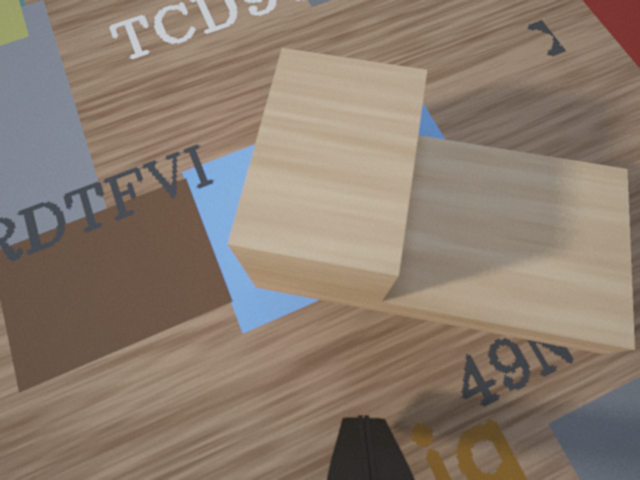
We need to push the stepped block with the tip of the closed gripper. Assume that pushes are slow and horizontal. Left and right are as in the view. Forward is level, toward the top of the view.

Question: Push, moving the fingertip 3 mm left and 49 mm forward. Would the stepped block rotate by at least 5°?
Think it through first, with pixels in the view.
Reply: The push goes from [362, 429] to [347, 243].
In the view, it goes mostly up.
The center of mass is at [398, 209]. Projected to the push's height, it's at [394, 218].
The push's line passes left of the center of mass.
Pushing up, left of the center of mass, turns it clockwise.
Answer: Yes
